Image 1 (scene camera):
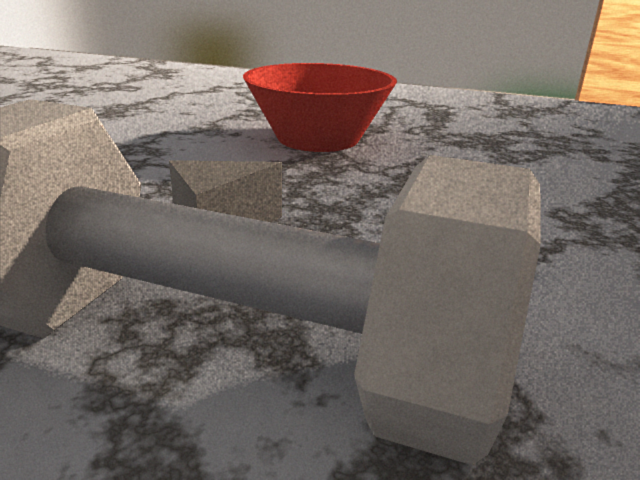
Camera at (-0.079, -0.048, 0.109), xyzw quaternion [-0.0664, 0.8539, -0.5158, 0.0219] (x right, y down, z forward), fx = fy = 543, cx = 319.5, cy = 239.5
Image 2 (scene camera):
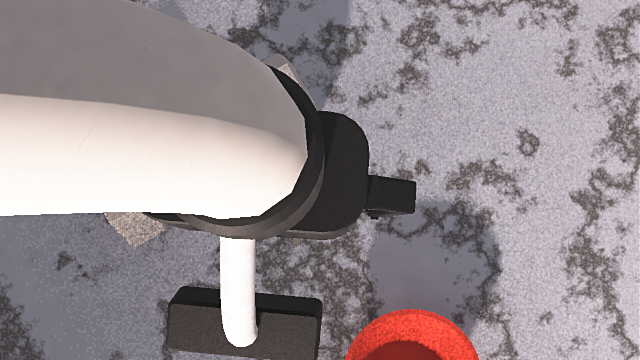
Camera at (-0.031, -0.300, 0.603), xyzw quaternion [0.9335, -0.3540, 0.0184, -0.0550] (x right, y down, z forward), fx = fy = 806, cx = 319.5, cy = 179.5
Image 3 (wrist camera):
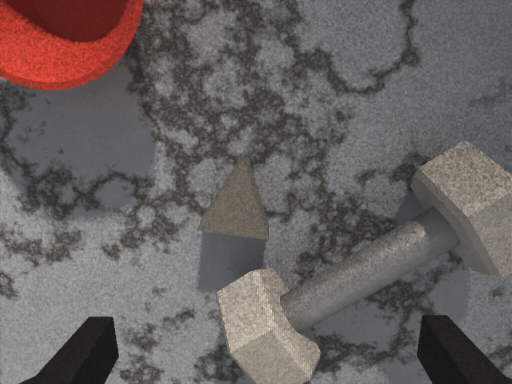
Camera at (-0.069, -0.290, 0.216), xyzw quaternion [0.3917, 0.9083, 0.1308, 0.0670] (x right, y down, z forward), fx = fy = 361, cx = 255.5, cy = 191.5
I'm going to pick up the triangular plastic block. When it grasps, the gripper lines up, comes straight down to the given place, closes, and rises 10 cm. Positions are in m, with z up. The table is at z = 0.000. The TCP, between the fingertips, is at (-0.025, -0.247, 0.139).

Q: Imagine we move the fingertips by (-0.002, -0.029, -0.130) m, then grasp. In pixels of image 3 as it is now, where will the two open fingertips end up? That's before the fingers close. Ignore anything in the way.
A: (164, 156) and (296, 154)

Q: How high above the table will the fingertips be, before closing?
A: 0.009 m

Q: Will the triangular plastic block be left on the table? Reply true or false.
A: false

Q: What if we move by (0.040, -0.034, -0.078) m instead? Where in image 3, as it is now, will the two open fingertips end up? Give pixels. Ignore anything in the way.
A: (71, 234) and (235, 232)

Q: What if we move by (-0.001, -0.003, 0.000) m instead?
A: (108, 325) and (414, 324)

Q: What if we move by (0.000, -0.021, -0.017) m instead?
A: (81, 254) and (346, 252)

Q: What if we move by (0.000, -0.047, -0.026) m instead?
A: (25, 187) and (280, 184)

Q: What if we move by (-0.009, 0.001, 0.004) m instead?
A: (134, 330) and (458, 330)

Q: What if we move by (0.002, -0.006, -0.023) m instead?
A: (127, 280) and (372, 278)
